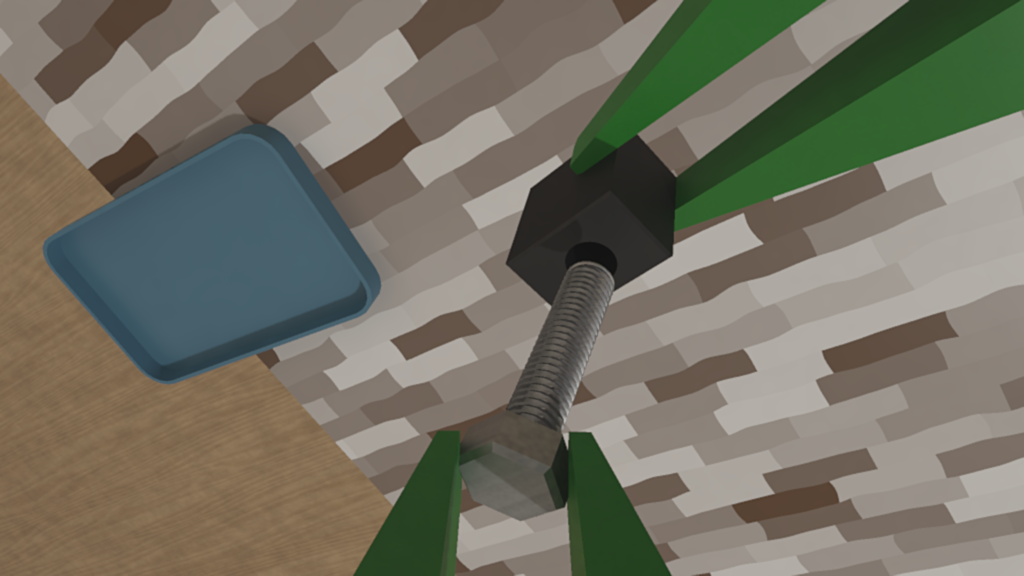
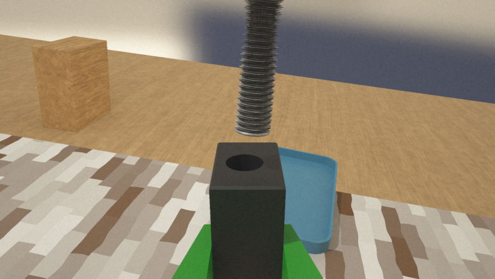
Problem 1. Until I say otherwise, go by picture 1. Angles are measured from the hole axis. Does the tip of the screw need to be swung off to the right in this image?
No.
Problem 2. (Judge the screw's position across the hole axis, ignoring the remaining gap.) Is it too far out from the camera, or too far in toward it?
Too far in toward the camera, 4.0 mm.
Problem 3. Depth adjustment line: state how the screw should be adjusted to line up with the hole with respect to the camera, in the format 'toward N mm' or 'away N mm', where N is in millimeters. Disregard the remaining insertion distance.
away 4.0 mm
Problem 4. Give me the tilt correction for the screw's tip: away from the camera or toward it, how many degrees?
Away from the camera, 1.7°
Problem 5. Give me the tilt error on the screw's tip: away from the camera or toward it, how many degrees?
Toward the camera, 1.7°
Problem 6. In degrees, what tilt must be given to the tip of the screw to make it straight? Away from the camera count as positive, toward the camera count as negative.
+1.7°
